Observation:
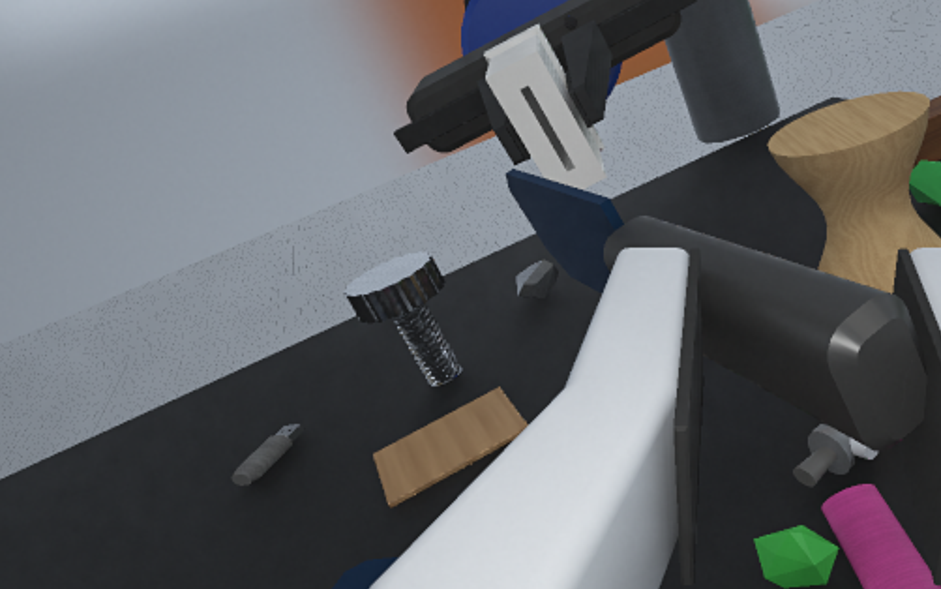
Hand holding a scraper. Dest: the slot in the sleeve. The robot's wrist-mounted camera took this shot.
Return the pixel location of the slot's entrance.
(548, 129)
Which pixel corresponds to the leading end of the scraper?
(529, 218)
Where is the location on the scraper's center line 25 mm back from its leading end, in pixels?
(573, 238)
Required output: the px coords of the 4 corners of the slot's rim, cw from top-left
(519, 89), (528, 85), (575, 167), (567, 172)
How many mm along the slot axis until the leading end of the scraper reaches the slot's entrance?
Can't tell exactly when looking along the axis: about 56 to 82 mm. A look from the side would settle it.
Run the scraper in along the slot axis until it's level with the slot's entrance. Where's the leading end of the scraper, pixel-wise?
(530, 139)
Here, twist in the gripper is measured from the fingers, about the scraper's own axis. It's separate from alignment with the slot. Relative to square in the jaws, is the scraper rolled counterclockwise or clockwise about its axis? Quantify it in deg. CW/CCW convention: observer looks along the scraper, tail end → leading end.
28 degrees counterclockwise
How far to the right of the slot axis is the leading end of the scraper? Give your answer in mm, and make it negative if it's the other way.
-5.1
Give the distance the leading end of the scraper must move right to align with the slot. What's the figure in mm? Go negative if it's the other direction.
5.1
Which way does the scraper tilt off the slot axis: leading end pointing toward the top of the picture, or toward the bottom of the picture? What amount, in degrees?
8 degrees down
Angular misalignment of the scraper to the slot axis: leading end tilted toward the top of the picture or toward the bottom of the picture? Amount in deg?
8 degrees down
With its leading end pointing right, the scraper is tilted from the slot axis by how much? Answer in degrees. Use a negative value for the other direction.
-20
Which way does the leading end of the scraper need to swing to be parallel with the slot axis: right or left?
right
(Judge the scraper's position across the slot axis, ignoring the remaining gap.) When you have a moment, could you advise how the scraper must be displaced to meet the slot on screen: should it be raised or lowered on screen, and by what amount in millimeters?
Raised, 2.4 mm
